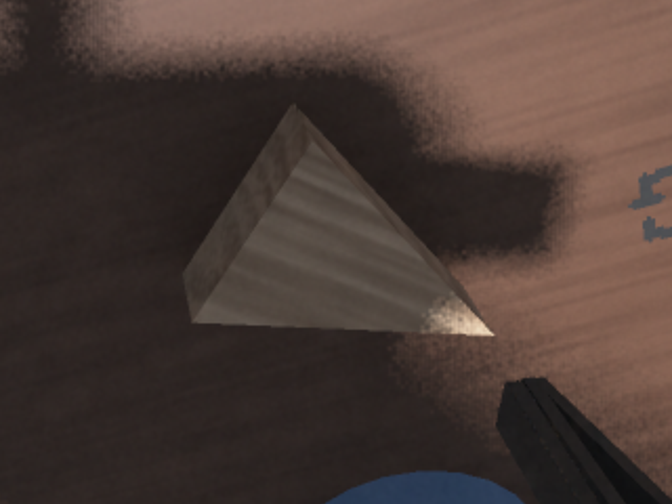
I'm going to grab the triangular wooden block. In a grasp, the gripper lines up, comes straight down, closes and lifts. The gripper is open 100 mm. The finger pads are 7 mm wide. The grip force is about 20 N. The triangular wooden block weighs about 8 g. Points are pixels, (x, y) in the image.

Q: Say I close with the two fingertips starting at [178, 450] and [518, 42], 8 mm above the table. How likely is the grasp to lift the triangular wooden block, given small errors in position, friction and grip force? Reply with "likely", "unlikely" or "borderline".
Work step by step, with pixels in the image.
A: Way in: clear.
The fingers overlap it by 5 mm from their tips.
Width at the pads: 26 mm
Once gripped, the pads press on it about 20° from head-on.
Weight: about 8 g
Center of mass: [324, 246], 3 mm horizontally from the middle of where it's gripped
The pads can hold that.
Answer: likely
